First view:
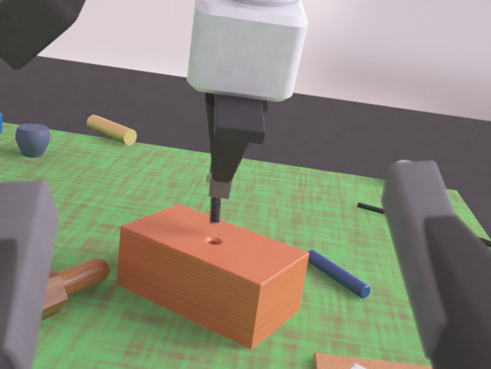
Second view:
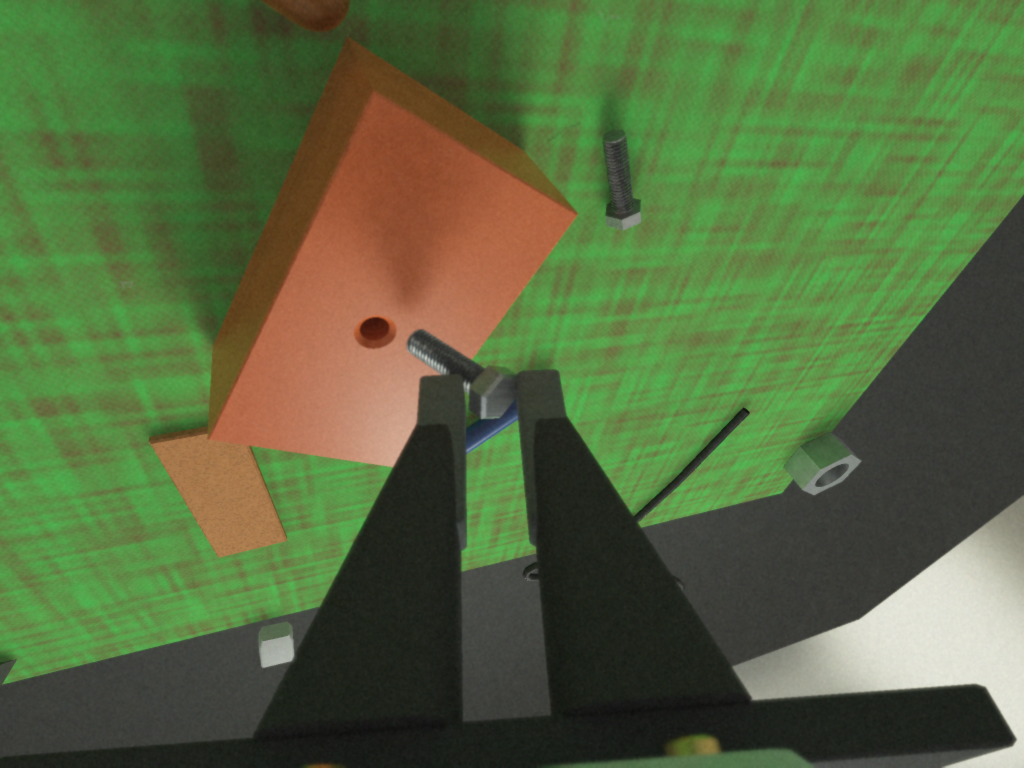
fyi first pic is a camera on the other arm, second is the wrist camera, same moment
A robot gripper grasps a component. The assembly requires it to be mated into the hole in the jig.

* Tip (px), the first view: (214, 223)
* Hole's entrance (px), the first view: (213, 240)
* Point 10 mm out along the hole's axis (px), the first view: (216, 222)
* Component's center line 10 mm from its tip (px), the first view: (215, 204)
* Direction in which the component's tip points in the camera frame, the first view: [-0.04, 0.99, -0.14]
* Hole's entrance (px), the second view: (375, 332)
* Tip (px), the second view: (416, 341)
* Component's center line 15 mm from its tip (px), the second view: (465, 373)
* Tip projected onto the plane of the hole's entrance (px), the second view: (411, 324)
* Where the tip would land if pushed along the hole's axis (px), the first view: (213, 234)
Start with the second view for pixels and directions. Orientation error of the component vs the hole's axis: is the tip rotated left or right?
Left
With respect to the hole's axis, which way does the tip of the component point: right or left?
Left
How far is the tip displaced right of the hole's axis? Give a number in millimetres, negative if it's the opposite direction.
7.7
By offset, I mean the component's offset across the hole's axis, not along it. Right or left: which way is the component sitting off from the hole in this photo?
right
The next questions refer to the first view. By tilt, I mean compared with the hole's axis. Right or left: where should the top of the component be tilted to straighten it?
right
